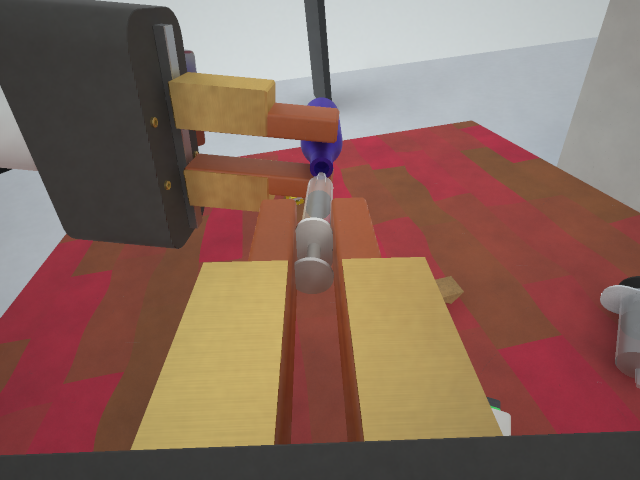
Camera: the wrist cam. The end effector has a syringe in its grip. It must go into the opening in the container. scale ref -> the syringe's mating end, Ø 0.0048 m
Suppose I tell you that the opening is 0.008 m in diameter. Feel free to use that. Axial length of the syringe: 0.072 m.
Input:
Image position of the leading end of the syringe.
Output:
(321, 175)

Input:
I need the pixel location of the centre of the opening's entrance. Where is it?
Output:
(321, 168)

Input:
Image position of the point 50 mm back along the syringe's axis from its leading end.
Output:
(315, 235)

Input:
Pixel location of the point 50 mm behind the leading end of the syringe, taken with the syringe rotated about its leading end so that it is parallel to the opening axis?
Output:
(321, 236)

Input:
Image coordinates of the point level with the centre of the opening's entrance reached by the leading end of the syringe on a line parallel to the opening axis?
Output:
(321, 164)

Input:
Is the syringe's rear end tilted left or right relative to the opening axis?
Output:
left

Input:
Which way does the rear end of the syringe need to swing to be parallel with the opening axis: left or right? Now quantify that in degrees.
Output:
right, 3 degrees

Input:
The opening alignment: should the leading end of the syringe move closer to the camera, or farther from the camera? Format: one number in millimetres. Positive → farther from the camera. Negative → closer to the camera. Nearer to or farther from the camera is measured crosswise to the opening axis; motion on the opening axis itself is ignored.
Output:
2.4

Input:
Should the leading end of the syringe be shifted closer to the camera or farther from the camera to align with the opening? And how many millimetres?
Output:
farther, 2.4 mm
